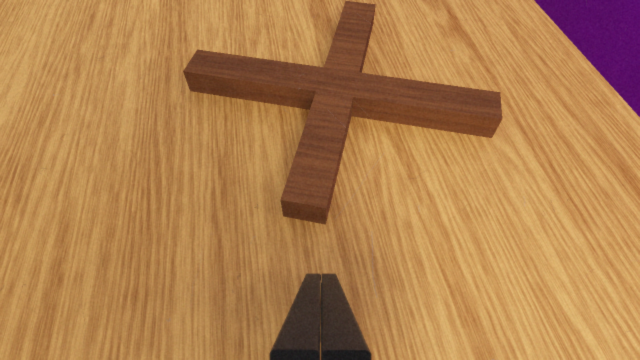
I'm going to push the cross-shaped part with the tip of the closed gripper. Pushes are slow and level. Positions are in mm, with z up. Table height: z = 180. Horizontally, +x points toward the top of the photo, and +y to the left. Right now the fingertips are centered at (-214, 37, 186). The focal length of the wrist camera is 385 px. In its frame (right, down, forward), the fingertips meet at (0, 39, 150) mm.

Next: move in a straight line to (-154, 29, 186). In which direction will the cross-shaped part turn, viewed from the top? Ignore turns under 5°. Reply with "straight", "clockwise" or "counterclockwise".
straight

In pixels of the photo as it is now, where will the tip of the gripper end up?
(337, 159)
